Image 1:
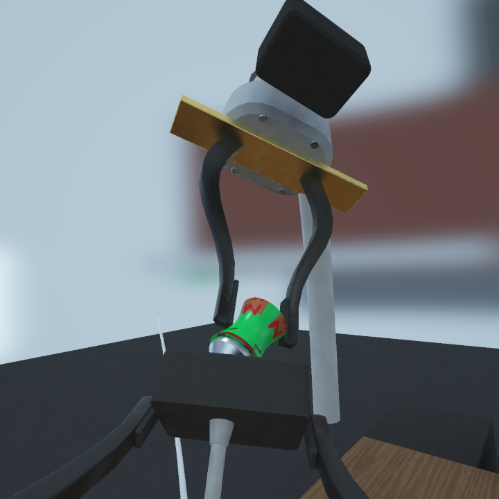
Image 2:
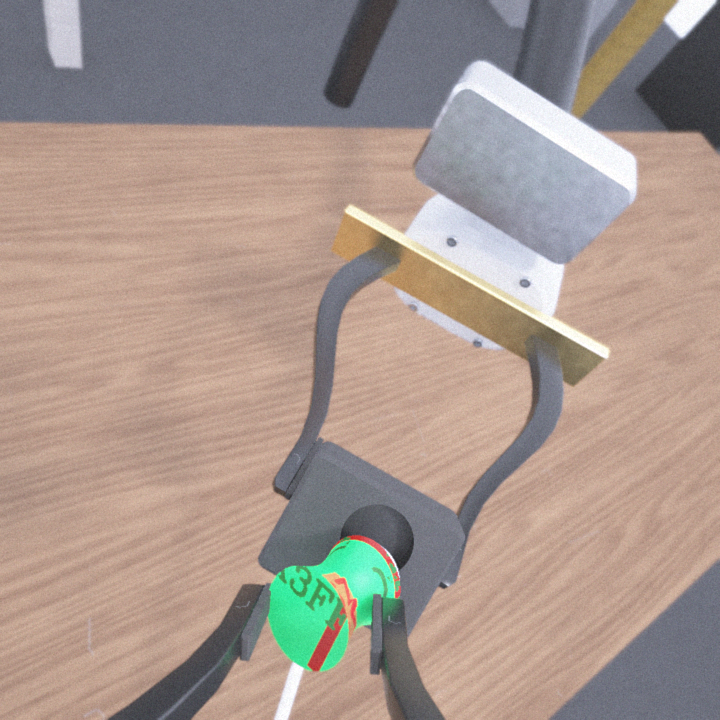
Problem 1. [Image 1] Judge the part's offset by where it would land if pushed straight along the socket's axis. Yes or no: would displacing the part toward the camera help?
Yes

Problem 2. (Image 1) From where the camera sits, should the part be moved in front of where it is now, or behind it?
in front

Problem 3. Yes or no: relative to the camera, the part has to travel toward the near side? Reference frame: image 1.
Yes

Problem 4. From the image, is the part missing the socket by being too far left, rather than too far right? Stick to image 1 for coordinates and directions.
Yes

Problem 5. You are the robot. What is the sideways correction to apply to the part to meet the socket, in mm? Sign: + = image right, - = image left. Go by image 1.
+1.9 mm

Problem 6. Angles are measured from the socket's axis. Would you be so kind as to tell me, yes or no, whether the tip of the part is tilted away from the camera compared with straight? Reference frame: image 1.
No

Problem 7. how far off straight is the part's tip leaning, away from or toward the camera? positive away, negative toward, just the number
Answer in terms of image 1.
-10°

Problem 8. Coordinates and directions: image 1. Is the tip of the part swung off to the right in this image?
No.

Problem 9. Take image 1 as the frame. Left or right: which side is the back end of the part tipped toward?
Right
